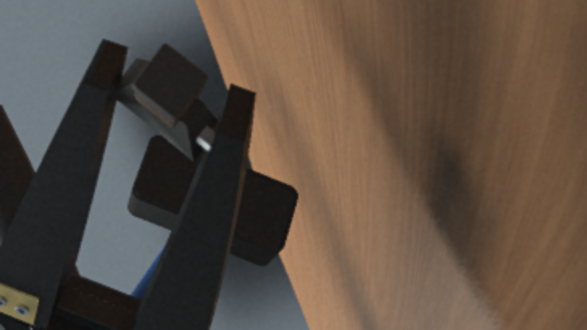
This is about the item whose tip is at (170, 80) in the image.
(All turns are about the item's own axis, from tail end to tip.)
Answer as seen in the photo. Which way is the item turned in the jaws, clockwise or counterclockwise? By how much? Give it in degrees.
Clockwise, 19°
